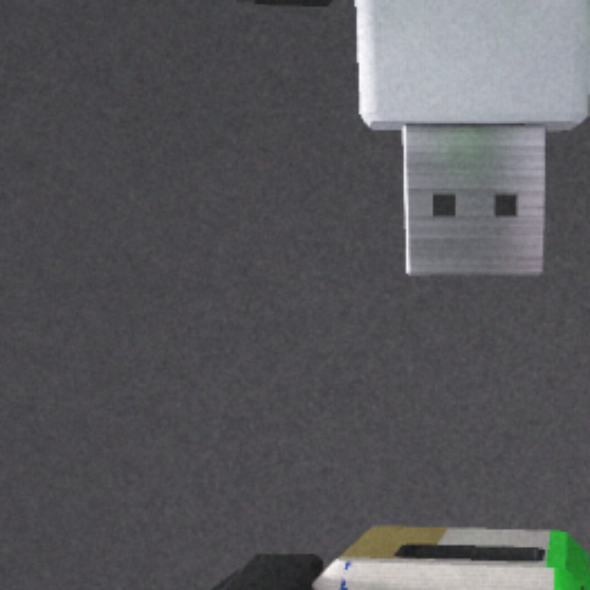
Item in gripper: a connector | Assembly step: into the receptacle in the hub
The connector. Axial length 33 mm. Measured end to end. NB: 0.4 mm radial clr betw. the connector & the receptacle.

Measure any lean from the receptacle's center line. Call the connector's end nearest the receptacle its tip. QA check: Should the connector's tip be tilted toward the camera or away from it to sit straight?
The tip should be tilted 5.4° toward the camera.
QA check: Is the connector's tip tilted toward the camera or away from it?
The tip is tilted 5.4° away from the camera.
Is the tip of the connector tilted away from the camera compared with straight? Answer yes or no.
yes
